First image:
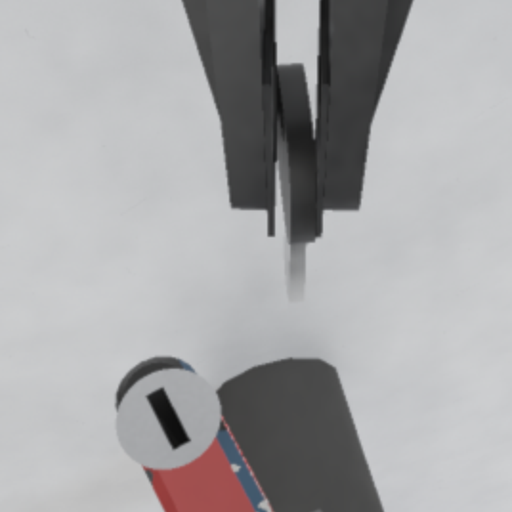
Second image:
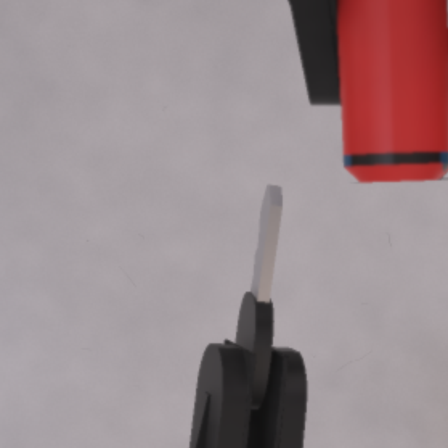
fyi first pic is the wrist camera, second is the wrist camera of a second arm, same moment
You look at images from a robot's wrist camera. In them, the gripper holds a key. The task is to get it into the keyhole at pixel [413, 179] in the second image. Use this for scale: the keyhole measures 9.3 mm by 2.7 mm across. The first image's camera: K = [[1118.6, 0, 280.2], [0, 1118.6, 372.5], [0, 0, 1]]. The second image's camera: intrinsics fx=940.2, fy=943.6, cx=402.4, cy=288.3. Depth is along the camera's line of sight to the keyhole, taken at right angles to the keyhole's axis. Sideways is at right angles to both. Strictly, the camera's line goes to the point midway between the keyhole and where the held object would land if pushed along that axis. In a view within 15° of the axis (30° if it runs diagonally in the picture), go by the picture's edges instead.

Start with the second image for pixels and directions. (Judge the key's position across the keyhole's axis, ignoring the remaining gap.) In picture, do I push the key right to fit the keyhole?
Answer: Yes
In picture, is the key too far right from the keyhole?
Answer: No
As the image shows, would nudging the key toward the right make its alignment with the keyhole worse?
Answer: No
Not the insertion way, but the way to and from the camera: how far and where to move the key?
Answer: 11.0 mm closer to the camera
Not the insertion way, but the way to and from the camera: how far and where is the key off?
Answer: 11.0 mm too far from the camera
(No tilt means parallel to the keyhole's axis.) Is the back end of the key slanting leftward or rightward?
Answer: It slants leftward.
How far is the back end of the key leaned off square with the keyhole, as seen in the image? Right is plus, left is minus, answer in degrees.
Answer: -11°
